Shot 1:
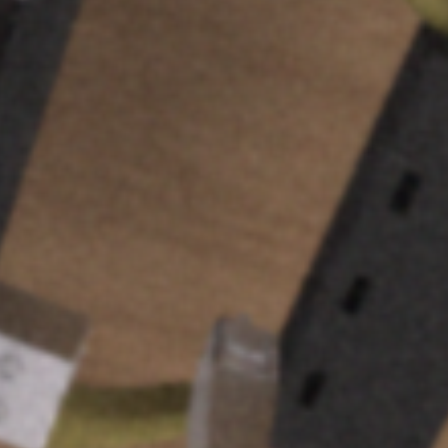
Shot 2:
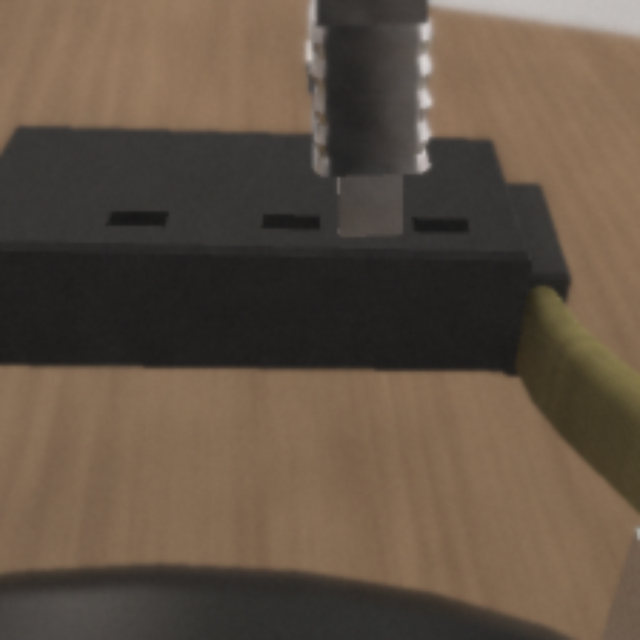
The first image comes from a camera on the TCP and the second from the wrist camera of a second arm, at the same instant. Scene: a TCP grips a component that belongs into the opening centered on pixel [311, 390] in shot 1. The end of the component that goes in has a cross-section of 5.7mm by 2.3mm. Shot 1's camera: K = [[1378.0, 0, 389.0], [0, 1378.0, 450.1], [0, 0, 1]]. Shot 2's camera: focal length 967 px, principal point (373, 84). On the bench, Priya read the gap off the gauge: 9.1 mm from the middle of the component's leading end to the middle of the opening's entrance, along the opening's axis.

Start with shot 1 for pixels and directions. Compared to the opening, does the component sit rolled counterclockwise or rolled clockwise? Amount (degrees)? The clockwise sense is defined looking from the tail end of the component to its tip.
Counterclockwise, 1.3 degrees
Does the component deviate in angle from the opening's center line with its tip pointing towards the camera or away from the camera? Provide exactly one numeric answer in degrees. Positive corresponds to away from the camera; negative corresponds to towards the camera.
+3.5
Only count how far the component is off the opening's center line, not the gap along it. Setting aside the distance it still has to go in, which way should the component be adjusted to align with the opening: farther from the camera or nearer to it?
Farther
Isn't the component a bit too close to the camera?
Yes
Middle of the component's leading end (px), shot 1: (238, 332)
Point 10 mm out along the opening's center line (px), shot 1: (311, 424)
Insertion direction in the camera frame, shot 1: [-0.04, -0.51, 0.86]
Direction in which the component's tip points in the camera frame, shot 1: [-0.06, -0.46, 0.89]
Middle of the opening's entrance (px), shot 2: (440, 225)
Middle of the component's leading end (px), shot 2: (370, 229)
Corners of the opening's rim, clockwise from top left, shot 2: (411, 217), (467, 219), (470, 233), (413, 232)
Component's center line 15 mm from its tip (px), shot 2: (369, 82)
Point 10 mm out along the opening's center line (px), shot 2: (449, 146)
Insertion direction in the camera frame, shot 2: [-0.06, 0.90, 0.43]
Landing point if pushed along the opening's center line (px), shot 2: (364, 308)
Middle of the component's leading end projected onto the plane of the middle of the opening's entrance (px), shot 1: (241, 303)
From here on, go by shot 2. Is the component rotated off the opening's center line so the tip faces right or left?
Right
